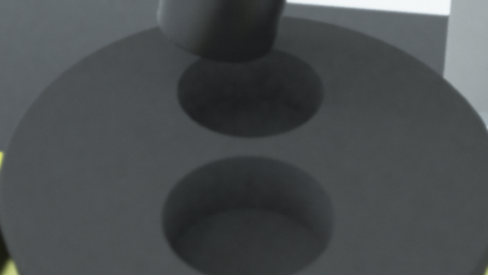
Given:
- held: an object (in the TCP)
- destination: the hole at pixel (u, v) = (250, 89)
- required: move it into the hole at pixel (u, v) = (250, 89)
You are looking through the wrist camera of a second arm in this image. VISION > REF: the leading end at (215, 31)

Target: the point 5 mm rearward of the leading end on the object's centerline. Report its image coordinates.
(223, 1)
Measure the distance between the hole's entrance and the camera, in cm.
11.5 cm
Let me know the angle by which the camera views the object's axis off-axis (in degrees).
62
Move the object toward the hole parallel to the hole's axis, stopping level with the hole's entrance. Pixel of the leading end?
(216, 59)
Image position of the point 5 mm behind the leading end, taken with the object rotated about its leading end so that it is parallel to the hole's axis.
(214, 1)
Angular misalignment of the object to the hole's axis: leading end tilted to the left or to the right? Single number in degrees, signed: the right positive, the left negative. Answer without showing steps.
-14
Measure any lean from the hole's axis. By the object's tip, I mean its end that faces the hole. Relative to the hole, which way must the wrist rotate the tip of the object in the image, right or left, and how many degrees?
Right, 14 degrees
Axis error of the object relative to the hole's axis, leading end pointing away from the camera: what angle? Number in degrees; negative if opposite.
-5
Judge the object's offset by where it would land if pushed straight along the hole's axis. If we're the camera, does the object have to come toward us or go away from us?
toward us
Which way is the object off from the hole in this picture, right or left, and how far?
Left, 5.1 mm
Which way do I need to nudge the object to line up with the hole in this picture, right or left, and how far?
Right, 5.1 mm
